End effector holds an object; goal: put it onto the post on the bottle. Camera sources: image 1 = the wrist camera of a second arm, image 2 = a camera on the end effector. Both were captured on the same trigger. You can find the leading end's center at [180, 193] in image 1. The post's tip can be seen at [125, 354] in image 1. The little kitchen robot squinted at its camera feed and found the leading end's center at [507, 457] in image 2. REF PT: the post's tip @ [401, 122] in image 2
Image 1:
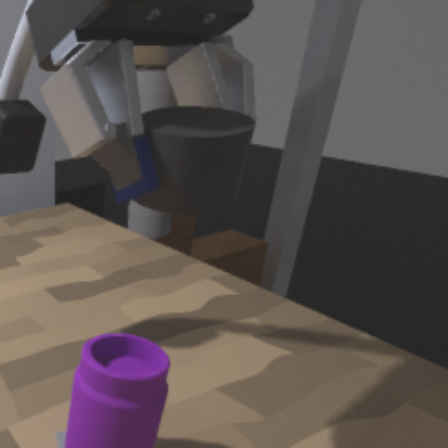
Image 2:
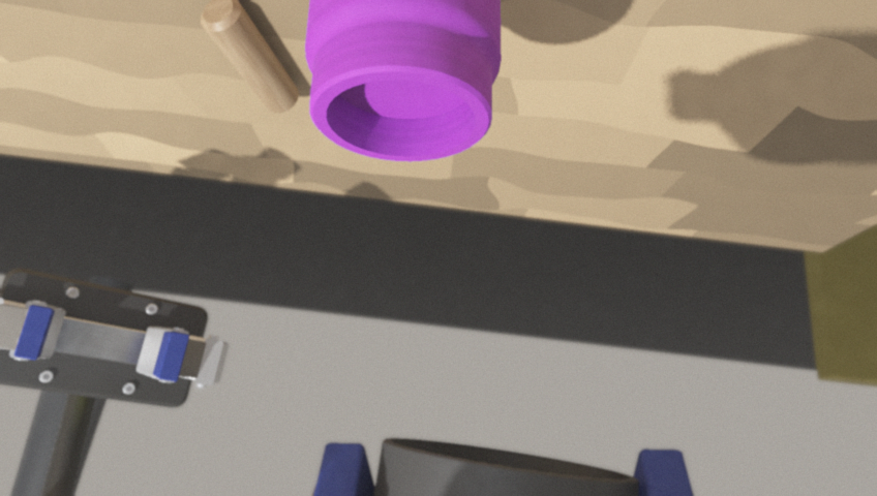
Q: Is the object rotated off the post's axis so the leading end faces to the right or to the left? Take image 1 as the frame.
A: right
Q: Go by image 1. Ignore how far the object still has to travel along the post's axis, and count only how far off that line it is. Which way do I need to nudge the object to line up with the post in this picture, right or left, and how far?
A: Left, 9.7 mm
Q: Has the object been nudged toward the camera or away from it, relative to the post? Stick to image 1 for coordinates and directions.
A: Away from it
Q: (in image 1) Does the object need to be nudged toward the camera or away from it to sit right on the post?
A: Toward it
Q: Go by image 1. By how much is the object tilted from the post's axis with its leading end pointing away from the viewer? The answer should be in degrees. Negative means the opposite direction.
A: +8
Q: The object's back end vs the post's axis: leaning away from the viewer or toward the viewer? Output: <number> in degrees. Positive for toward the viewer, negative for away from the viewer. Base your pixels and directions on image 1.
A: +8
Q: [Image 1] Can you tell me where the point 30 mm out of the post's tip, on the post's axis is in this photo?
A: [136, 299]
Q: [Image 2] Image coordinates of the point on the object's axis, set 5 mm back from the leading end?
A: [504, 485]
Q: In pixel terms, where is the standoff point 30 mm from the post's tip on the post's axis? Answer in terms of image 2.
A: [396, 242]
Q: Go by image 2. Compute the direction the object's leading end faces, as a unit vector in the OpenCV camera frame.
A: [0.14, -0.96, 0.24]
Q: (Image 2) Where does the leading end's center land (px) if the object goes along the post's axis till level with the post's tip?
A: [502, 105]
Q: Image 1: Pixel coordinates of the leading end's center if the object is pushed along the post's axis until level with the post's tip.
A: [149, 336]
